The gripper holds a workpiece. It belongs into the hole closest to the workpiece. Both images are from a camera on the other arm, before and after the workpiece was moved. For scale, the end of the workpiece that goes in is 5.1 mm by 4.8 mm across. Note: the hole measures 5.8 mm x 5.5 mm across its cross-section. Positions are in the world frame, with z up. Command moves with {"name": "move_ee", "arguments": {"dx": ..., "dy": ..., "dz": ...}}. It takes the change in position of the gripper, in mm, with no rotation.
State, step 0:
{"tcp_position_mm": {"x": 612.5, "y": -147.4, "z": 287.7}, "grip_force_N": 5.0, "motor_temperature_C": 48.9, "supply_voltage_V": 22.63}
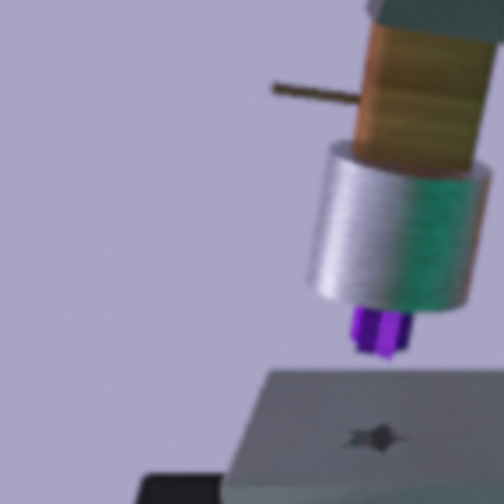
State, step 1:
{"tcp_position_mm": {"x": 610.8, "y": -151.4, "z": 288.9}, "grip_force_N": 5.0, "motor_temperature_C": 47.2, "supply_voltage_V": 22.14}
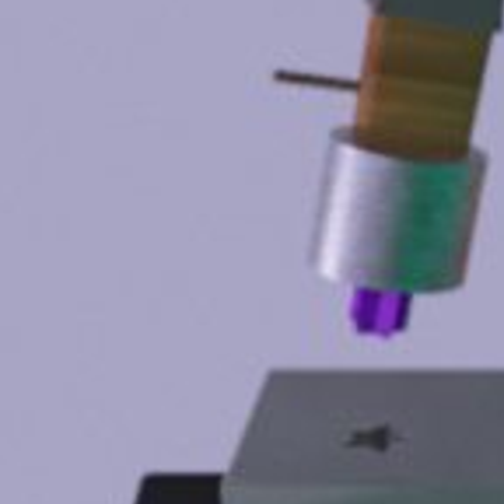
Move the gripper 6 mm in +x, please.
{"name": "move_ee", "arguments": {"dx": 6.0, "dy": 0.0, "dz": 0.0}}
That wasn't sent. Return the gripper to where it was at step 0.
{"name": "move_ee", "arguments": {"dx": 1.7, "dy": 4.0, "dz": -1.2}}
